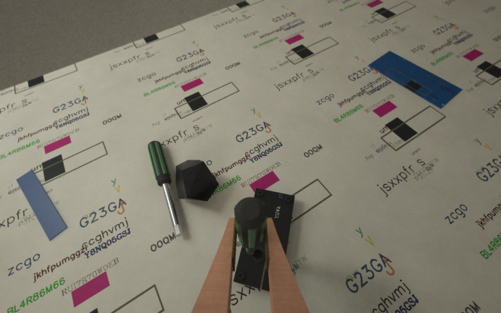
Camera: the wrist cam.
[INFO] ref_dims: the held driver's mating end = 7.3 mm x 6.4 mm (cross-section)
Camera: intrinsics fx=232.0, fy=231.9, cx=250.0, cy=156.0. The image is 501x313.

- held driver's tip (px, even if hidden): [250, 251]
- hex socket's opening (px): [257, 254]
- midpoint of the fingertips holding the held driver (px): [250, 223]
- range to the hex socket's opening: 22.0 cm
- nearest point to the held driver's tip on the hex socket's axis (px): [257, 254]
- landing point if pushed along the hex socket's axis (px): [250, 251]
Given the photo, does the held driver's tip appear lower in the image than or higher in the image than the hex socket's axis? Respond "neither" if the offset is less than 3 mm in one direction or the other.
neither
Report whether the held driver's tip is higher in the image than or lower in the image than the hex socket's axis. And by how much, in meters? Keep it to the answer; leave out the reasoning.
higher, 0.0022 m
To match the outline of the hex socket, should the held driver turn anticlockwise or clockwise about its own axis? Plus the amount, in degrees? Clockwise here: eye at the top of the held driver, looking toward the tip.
Unclear from this view: probably between 21 deg clockwise and 7 deg anticlockwise. I'd look again from closer, or from another side.
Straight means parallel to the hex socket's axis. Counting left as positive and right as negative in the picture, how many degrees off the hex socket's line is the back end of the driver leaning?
-3°
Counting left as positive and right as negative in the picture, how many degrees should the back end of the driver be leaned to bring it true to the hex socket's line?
3°
